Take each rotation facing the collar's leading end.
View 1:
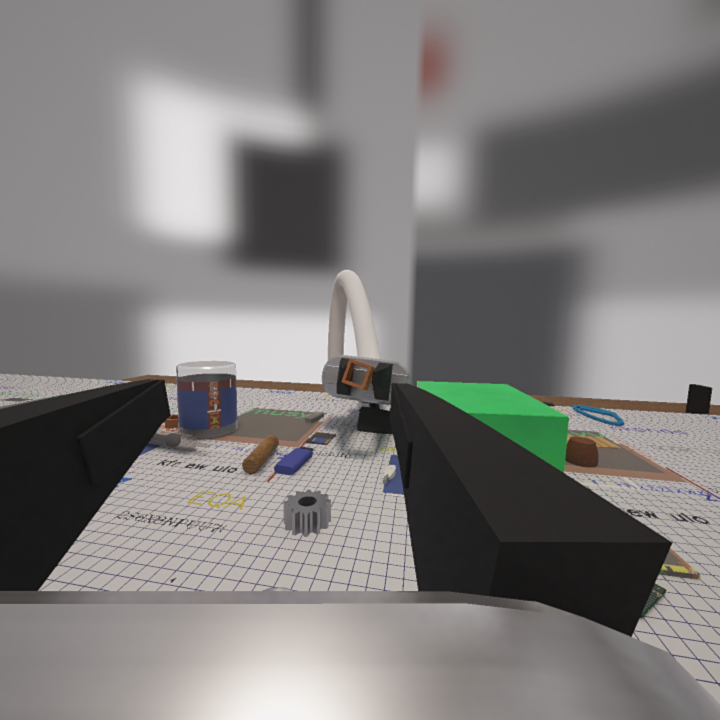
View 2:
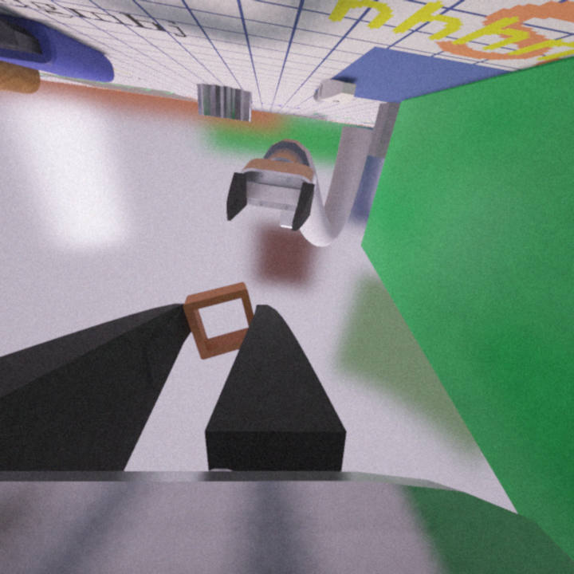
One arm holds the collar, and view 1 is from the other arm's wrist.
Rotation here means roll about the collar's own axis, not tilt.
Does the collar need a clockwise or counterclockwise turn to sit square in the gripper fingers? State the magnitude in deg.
Counterclockwise, 12.0°

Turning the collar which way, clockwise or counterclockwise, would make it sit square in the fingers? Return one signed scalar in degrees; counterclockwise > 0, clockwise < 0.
+12.0
